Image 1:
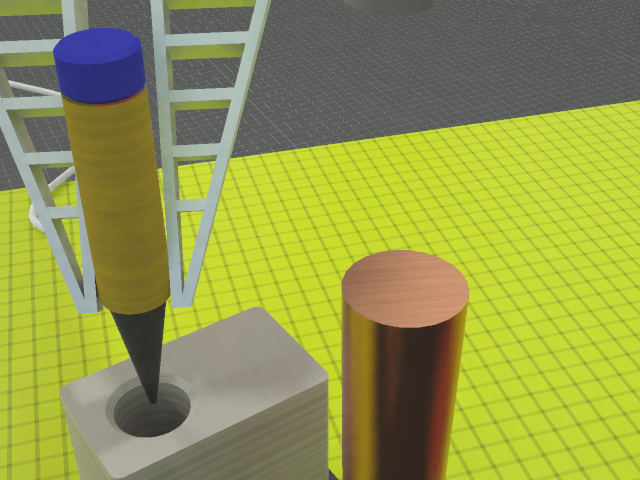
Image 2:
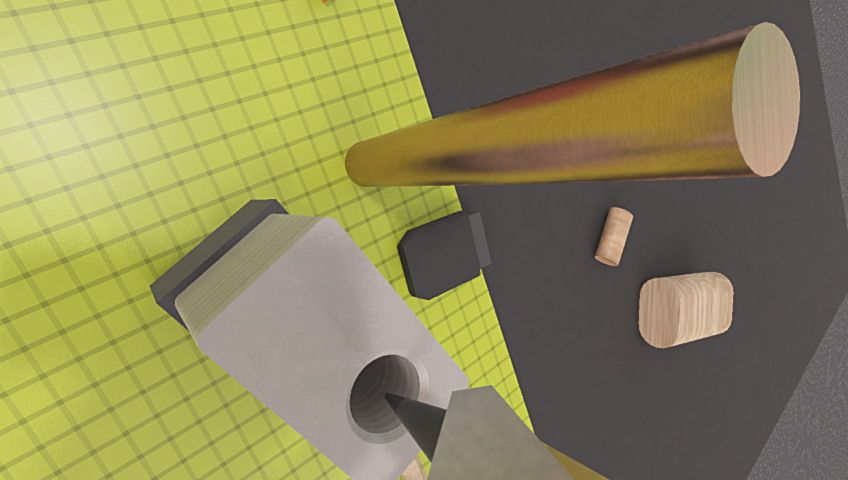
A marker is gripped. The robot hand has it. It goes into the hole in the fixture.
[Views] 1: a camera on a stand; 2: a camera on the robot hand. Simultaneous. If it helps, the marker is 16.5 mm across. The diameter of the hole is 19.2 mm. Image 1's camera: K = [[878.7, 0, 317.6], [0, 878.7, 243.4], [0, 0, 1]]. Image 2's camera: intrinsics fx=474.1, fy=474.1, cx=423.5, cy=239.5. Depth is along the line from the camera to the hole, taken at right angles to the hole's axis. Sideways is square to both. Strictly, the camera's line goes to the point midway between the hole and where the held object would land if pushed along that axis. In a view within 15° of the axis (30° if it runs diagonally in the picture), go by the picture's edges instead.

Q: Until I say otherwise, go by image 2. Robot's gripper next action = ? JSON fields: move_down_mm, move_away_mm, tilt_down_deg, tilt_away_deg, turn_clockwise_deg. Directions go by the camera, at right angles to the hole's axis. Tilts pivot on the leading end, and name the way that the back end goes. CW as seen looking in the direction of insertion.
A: {"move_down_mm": -0.3, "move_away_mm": 0.7, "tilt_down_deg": 0, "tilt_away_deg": 0, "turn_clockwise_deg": 0}

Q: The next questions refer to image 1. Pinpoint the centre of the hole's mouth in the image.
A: (151, 404)

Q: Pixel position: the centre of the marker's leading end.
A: (153, 401)

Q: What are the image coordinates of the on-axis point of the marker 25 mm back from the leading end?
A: (141, 324)

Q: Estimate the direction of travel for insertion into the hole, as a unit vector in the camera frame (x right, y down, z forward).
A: [0.01, 0.82, 0.57]

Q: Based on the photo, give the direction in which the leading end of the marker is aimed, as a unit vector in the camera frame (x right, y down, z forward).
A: [0.01, 0.82, 0.57]

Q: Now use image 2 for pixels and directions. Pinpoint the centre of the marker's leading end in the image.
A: (387, 396)

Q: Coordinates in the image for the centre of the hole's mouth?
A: (389, 396)

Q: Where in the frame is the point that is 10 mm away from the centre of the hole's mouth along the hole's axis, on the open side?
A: (411, 411)

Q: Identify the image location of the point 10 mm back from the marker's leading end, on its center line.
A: (409, 411)

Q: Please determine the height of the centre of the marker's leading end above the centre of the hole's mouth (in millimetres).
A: 0.1

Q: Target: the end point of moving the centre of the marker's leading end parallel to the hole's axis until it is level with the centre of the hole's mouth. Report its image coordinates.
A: (387, 395)

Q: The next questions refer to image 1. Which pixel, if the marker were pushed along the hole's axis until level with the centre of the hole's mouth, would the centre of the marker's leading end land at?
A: (153, 402)
